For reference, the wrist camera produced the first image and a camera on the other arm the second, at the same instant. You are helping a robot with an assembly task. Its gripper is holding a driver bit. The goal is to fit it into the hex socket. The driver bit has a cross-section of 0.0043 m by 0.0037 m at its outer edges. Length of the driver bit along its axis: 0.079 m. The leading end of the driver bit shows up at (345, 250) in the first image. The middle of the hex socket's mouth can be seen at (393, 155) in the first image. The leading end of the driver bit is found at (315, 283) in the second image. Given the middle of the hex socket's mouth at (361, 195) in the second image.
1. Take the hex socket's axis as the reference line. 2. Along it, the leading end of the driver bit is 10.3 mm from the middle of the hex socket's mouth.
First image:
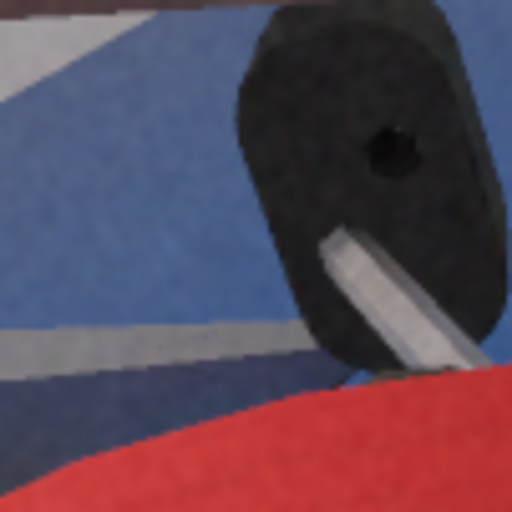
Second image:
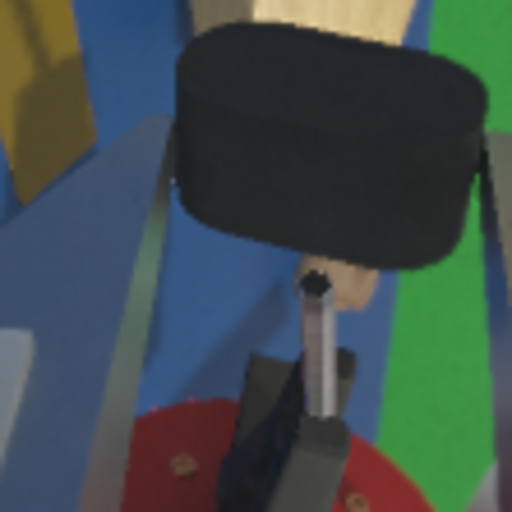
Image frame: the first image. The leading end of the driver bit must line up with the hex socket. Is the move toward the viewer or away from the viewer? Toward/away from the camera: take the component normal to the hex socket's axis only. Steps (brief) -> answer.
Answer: The first image: leading end at (345, 250), hex socket at (393, 155)
The second image: leading end at (315, 283), hex socket at (361, 195)
Let g be the gap along the axis, d the offset away from the first image's camera, and s the offset to the right in the first image
s ≈ -2.7 mm
In the first image it looks 7.8 mm out along the axis: 0.32 g + 0.95 d + 0.02 s = 7.8
In the second image it looks 10.5 mm out along the axis: 0.79 g + 0.16 d - 0.6 s = 10.5
Solving: g = 10.3 mm, d = 4.8 mm
Final answer: toward
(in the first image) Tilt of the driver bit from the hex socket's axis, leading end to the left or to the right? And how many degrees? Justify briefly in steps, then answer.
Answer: Leading end at (345, 250)
20 mm back along its center line: (419, 331)
If it were straight, that would be at (326, 356)
The difference has a component of 87.9 px to the right
At about 14.59 px/mm, that's 87.9 / 14.59 = 6.0 mm
Its back end leans asin(6.0 / 20) = 17° that way, so its leading end points to the left
Final answer: 17 degrees left
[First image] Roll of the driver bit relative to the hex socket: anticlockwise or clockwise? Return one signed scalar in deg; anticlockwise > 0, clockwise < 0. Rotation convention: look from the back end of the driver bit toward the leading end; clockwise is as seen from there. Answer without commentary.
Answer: -5
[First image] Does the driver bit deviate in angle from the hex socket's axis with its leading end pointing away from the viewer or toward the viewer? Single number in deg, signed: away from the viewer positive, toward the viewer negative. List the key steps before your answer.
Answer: Leading end at (345, 250)
20 mm back along its center line: (419, 331)
If it were straight, that would be at (326, 356)
The difference has a component of 31.2 px toward the viewer
At about 13.19 px/mm, that's 31.2 / 13.19 = 2.4 mm
Its back end leans asin(2.4 / 20) = 7° that way, so its leading end points away from the viewer
Final answer: 7
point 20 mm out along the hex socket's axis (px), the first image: (382, 243)
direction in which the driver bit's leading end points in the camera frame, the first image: [-0.40, -0.29, 0.87]
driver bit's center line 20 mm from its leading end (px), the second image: (317, 355)
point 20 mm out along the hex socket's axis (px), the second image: (346, 323)
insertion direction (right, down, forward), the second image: [0.06, -0.82, -0.57]
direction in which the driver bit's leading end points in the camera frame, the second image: [-0.01, -0.60, -0.80]
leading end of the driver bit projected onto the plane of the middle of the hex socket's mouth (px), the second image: (321, 213)
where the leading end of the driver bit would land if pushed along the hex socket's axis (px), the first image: (353, 204)
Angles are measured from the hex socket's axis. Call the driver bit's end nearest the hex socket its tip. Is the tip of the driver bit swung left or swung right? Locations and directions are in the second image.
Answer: It's swung left.
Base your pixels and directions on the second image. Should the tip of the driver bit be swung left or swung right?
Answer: It should be swung right.
